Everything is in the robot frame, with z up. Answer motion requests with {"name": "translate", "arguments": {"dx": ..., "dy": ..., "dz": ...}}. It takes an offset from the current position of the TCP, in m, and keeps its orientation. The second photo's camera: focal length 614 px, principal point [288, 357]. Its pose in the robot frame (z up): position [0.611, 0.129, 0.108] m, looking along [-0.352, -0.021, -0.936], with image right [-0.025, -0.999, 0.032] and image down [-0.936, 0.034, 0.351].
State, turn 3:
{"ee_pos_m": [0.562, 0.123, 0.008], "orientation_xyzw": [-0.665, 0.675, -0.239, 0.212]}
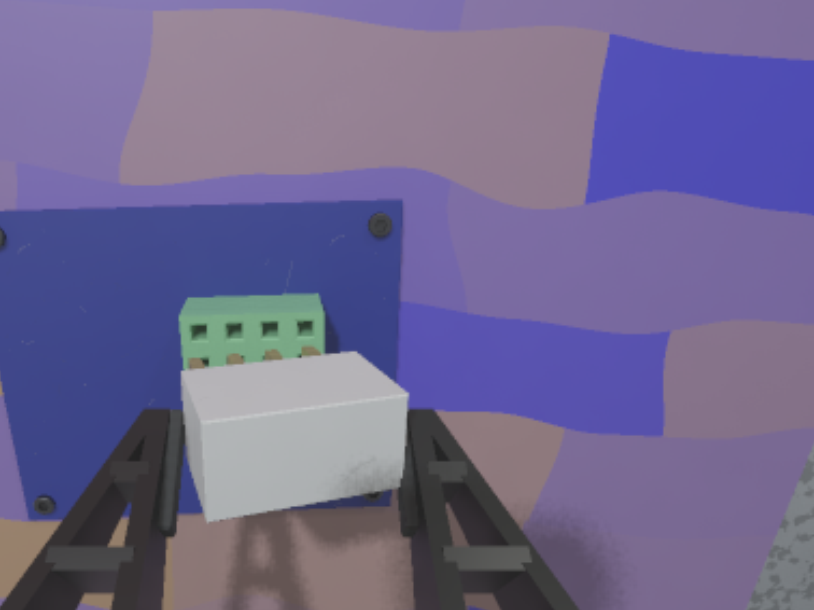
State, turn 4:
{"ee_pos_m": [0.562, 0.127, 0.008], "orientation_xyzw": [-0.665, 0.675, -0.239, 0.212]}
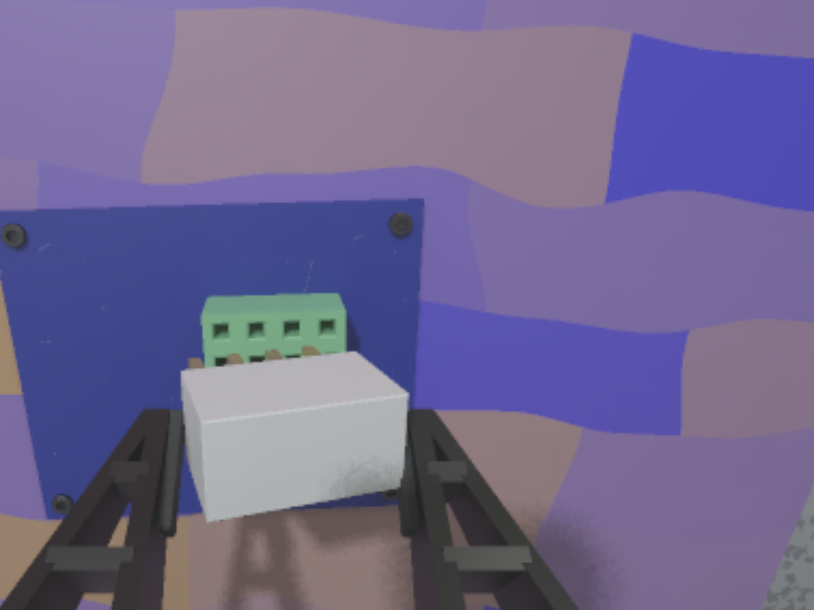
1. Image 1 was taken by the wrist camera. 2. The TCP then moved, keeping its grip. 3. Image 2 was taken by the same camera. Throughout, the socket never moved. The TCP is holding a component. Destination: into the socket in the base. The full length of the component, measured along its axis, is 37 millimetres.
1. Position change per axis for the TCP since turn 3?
[0.000, 0.004, 0.000]
